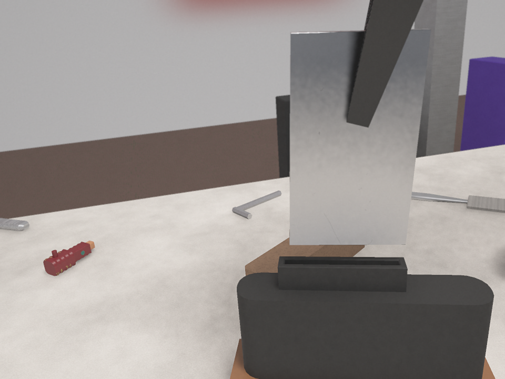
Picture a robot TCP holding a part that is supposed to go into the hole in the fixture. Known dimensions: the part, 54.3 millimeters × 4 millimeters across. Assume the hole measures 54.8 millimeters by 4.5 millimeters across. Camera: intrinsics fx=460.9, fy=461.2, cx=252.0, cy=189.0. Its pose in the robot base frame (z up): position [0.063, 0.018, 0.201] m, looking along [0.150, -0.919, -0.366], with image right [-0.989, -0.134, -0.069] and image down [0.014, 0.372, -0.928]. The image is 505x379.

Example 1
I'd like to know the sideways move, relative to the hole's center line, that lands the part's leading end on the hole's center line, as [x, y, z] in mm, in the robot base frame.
[2.8, 0.2, 0.0]
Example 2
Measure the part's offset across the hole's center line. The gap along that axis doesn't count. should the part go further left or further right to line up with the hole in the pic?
further left
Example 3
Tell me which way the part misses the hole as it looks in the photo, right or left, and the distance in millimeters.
Right, 3 millimeters
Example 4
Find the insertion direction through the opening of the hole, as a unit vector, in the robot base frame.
[0.00, 0.00, -1.00]
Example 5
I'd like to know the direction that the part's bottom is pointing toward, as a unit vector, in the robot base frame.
[0.04, -0.02, -1.00]
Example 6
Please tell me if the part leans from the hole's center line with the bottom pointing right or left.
left
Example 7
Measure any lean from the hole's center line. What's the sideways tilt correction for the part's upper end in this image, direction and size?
Left, 3°
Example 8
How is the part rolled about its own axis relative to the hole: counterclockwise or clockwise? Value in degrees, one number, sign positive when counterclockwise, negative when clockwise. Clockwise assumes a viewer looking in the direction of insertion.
+5
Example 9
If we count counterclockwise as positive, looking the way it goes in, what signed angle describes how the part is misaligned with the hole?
5°
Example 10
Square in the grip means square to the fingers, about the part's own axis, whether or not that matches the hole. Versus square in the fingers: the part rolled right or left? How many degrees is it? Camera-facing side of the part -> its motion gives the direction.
right, 9°
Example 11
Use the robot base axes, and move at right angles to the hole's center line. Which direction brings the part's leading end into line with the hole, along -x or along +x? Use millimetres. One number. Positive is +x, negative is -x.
+3
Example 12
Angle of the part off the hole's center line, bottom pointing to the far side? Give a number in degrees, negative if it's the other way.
+1
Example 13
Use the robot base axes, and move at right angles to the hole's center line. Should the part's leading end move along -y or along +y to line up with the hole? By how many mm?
0 mm
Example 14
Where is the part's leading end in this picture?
[346, 243]
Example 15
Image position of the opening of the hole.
[340, 261]
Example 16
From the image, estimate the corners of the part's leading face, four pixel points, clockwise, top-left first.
[289, 241], [403, 240], [405, 244], [289, 245]
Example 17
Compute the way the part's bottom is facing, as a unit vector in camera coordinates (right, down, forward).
[0.03, 0.92, 0.39]
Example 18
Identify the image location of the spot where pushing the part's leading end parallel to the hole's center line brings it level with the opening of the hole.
[346, 261]
